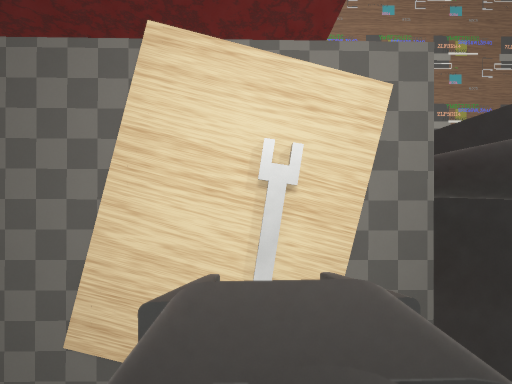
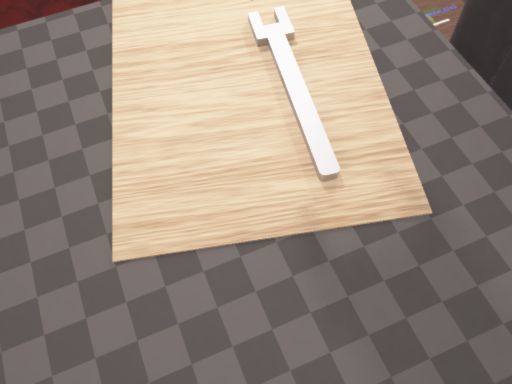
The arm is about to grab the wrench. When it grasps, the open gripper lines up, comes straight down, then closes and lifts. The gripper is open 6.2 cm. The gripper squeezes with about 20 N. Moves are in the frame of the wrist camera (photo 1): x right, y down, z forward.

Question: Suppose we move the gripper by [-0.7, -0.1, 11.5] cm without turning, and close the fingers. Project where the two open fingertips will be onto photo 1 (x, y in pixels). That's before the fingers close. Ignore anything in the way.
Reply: [229, 239] and [286, 238]

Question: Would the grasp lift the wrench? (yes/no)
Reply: yes
